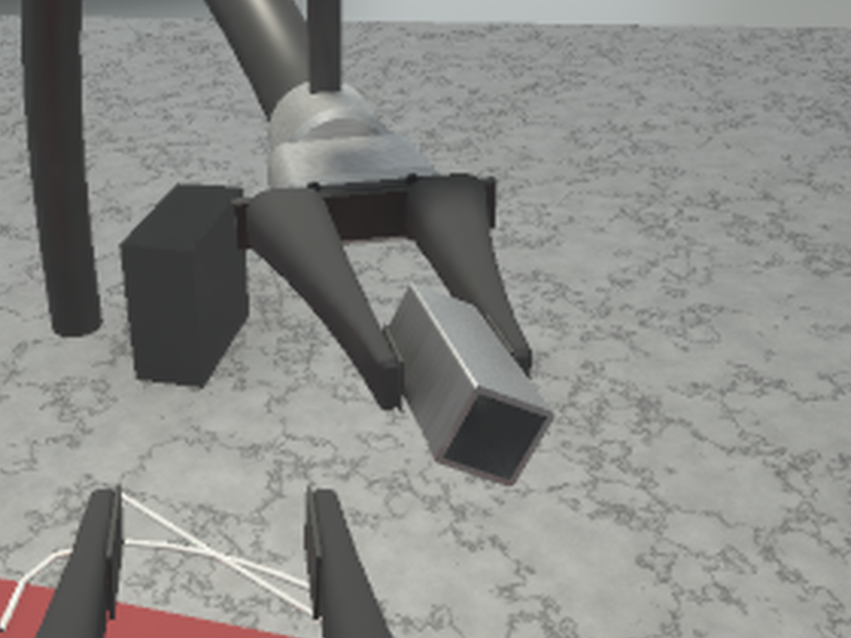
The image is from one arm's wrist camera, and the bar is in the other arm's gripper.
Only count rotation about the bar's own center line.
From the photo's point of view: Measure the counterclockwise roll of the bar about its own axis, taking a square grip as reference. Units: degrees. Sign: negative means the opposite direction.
-27
